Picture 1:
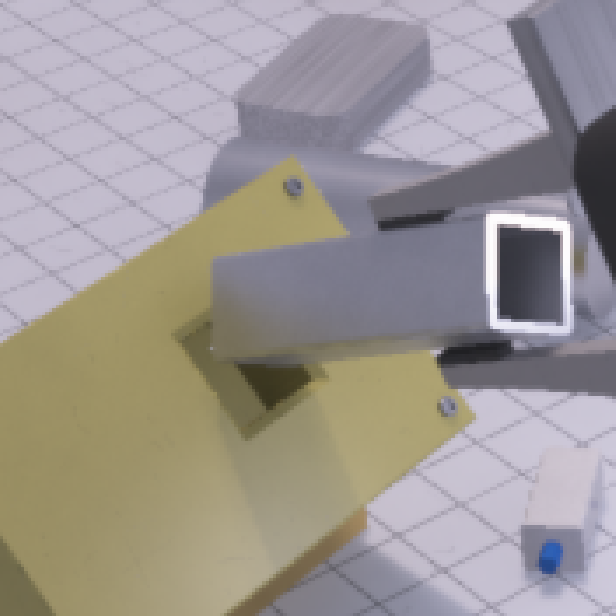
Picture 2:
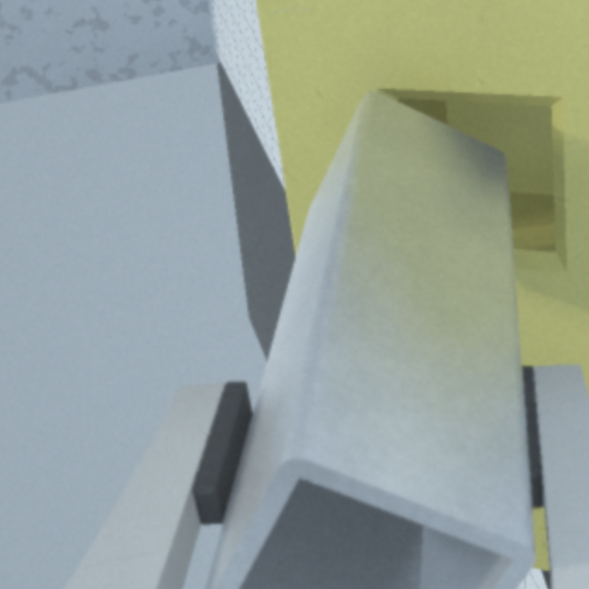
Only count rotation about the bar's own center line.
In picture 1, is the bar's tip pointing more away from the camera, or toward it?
Away
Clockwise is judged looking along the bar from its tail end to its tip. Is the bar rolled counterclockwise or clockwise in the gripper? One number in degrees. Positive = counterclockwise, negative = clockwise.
-30.4
